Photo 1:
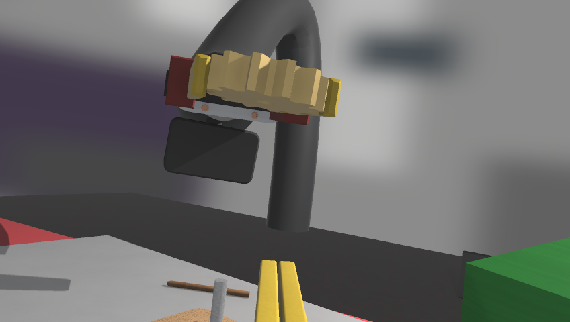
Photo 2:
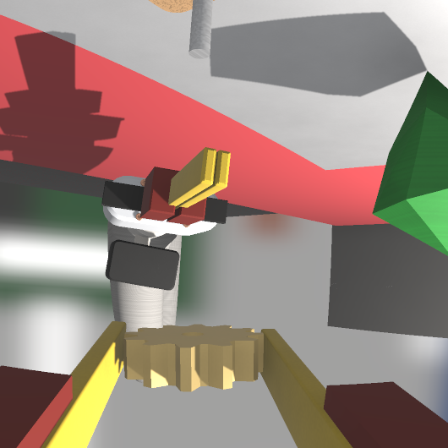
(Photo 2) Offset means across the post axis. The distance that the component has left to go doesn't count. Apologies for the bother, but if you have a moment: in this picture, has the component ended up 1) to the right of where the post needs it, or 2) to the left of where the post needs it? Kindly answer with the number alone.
1
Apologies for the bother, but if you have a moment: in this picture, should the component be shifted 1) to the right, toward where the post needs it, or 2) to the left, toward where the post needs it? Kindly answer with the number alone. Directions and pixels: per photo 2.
2
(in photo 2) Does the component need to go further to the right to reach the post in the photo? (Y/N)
N
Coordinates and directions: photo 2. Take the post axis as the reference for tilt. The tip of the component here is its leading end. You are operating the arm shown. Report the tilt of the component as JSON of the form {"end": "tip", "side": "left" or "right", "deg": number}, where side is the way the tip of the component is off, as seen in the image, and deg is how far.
{"end": "tip", "side": "left", "deg": 3.5}
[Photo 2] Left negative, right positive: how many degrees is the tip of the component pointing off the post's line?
-3.5°
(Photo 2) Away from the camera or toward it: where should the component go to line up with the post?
Toward it
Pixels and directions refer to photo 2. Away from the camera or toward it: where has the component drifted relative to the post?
Away from it
